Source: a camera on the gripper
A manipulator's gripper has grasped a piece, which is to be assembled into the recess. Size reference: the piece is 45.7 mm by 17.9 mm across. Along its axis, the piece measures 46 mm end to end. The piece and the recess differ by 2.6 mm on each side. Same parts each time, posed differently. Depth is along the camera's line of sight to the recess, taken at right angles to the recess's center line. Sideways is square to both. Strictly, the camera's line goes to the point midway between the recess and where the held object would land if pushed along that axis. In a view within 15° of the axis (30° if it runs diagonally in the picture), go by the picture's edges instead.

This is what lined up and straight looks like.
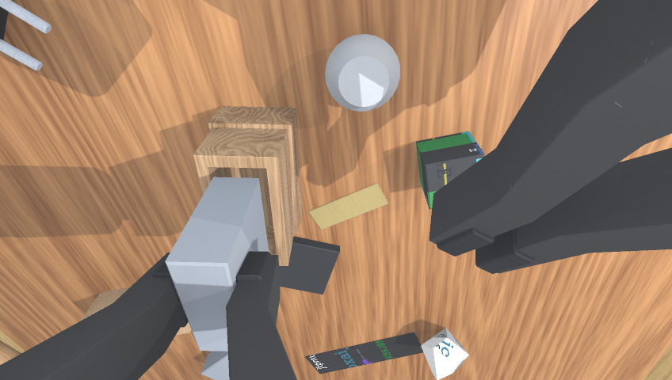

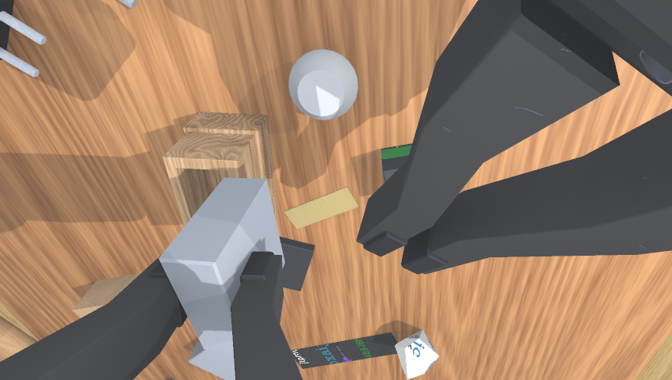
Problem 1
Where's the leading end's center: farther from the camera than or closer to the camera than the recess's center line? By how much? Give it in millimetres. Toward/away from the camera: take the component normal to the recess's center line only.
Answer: Closer, 19 mm
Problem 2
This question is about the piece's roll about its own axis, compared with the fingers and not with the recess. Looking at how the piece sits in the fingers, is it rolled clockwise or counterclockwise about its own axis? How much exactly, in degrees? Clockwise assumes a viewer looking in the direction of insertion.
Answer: Counterclockwise, 5.2 degrees

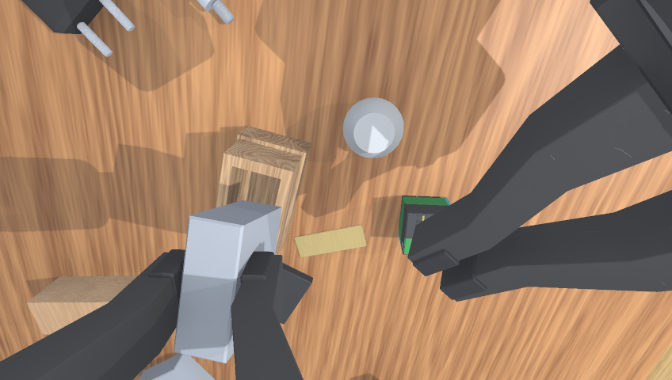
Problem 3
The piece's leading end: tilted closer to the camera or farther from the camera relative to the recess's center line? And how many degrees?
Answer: Farther, 14.6 degrees
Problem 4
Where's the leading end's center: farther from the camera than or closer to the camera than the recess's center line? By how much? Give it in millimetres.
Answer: Farther, 2 mm
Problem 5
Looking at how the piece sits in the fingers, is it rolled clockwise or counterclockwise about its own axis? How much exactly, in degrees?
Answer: Clockwise, 7.7 degrees

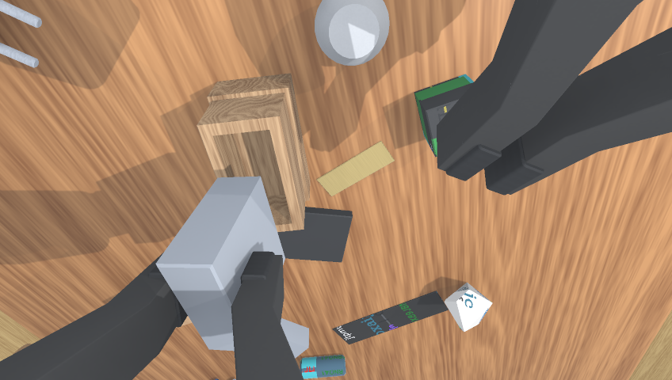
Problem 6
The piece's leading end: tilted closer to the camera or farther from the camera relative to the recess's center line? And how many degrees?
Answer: Closer, 3.1 degrees
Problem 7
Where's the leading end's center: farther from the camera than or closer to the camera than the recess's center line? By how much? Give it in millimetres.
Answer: Farther, 9 mm
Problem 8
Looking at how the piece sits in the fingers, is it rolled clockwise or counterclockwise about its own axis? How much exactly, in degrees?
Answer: Counterclockwise, 8.0 degrees

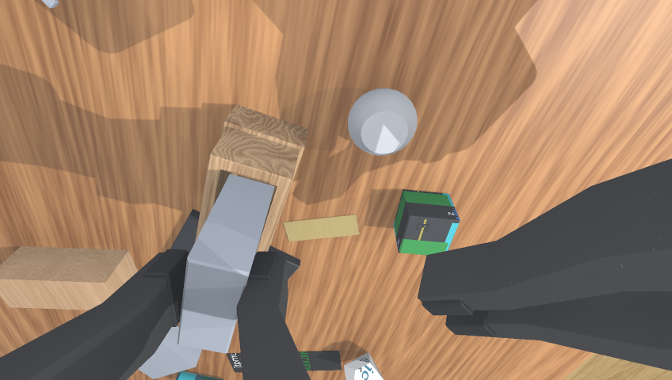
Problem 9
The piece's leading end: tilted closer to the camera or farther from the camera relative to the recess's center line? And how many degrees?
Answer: 0.0 degrees
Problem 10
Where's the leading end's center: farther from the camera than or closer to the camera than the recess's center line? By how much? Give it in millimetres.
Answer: Closer, 4 mm
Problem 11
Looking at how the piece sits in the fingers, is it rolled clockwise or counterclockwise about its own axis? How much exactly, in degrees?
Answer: Clockwise, 17.5 degrees

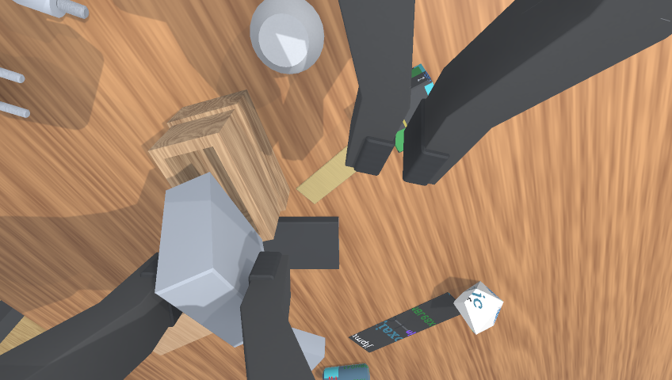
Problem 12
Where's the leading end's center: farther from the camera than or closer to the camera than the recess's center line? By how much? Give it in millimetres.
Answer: Closer, 6 mm
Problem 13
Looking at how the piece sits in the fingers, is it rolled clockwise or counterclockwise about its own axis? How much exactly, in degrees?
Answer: Counterclockwise, 17.5 degrees

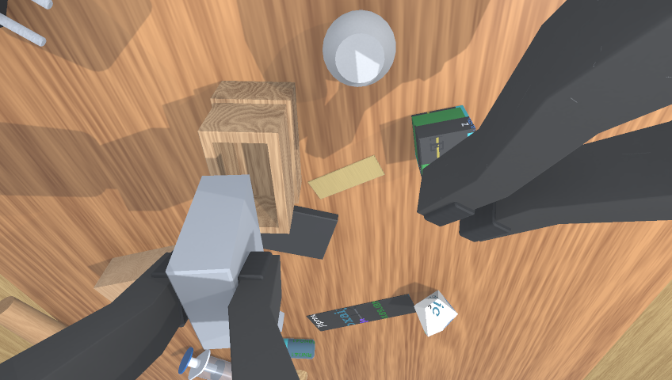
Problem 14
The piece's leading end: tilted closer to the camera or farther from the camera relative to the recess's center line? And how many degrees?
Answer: Farther, 2.7 degrees
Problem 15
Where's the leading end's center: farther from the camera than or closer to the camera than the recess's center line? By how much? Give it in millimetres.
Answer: Farther, 1 mm
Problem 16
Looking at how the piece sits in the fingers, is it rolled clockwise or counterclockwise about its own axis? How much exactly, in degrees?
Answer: 0.0 degrees

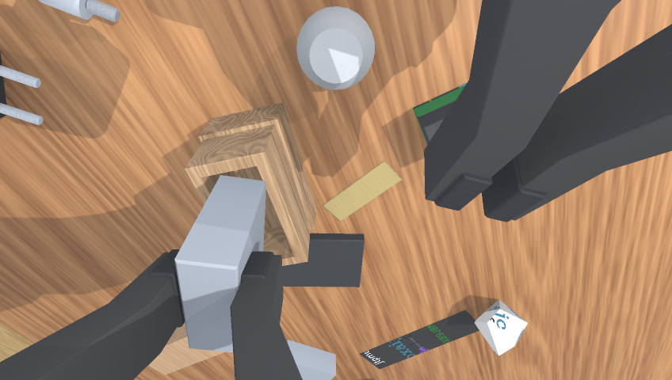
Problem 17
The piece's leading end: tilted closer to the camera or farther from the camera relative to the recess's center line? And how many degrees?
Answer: Closer, 0.8 degrees
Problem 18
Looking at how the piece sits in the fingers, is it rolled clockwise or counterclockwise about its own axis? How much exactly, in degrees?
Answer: Clockwise, 7.9 degrees
